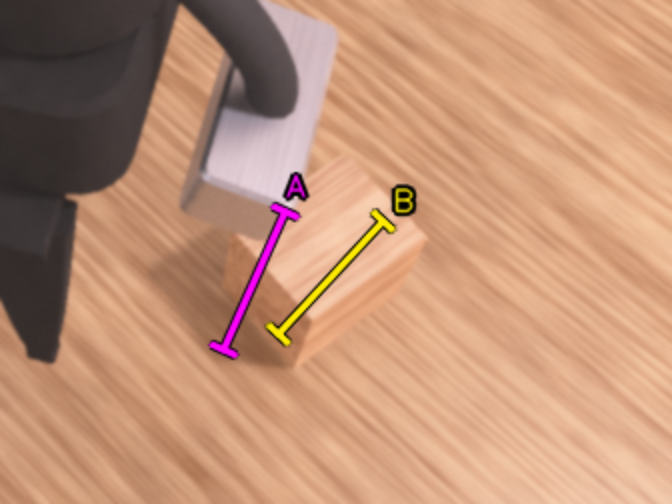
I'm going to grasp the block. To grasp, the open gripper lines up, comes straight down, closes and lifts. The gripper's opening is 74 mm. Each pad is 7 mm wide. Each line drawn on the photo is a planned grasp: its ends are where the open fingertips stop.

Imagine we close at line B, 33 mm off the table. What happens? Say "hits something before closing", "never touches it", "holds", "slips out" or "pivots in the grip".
holds
